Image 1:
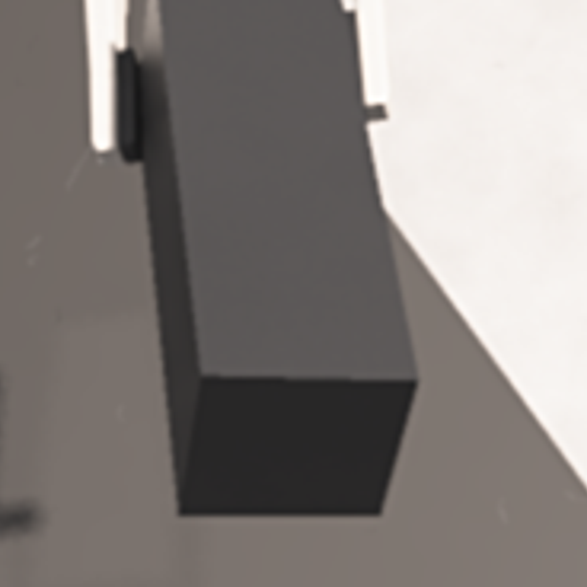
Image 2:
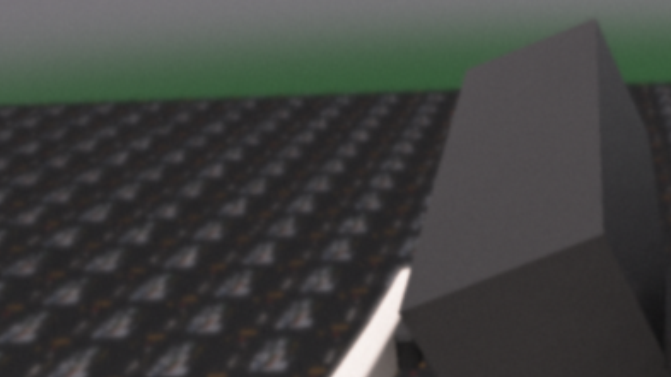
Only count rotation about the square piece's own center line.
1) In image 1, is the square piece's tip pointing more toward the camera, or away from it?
Toward
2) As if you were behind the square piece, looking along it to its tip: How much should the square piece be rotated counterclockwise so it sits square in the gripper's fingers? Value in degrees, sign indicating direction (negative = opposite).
-21
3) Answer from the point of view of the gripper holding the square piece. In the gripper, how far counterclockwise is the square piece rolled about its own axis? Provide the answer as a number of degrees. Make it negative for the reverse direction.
21
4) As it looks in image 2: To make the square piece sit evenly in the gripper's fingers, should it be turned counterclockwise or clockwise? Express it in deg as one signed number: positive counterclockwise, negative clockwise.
-21
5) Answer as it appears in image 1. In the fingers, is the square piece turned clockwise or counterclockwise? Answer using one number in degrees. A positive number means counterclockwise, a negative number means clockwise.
-21
